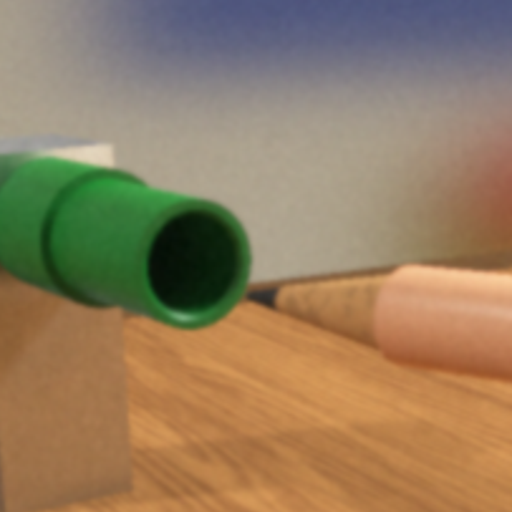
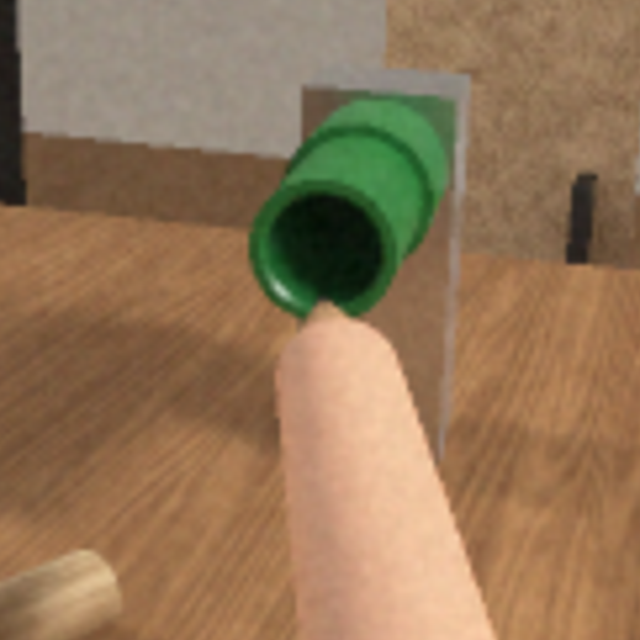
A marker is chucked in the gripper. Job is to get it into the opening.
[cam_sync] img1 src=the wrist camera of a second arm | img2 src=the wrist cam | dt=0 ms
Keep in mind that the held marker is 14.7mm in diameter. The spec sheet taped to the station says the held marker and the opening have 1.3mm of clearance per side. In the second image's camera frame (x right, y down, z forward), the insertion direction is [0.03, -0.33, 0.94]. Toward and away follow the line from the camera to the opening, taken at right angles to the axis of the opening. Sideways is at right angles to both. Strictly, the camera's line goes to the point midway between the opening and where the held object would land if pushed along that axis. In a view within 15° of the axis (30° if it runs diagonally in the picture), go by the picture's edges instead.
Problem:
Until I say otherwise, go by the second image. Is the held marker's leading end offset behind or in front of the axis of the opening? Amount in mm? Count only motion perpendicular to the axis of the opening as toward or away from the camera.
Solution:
2 mm behind
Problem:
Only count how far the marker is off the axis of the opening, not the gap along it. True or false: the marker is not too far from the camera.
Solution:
False
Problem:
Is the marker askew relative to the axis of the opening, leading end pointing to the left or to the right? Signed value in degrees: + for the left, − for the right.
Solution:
10
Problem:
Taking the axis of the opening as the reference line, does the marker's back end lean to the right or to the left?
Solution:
Right
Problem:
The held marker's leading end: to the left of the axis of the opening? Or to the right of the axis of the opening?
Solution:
Right
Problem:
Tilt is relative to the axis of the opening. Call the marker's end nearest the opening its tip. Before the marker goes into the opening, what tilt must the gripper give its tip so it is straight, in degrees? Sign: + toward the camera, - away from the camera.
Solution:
+8°
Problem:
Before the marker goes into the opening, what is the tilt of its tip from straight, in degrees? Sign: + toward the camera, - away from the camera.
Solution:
-8°
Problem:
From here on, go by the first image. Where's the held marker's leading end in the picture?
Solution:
[248, 295]
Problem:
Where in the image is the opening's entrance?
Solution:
[194, 265]
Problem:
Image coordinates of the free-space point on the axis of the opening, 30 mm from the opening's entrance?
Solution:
[288, 292]
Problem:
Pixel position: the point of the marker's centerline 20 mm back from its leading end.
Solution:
[338, 307]
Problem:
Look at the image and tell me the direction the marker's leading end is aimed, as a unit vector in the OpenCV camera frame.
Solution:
[-0.71, -0.13, 0.69]
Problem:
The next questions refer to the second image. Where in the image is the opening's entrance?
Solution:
[322, 252]
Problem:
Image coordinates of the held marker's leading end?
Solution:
[321, 302]
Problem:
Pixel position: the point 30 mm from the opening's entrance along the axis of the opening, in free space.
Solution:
[283, 312]
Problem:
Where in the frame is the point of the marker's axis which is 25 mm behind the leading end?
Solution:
[333, 355]
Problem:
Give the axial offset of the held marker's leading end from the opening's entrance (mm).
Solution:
14
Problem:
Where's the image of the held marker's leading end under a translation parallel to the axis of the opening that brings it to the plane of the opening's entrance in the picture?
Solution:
[337, 275]
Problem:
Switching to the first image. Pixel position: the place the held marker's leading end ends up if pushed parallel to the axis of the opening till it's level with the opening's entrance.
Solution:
[207, 283]
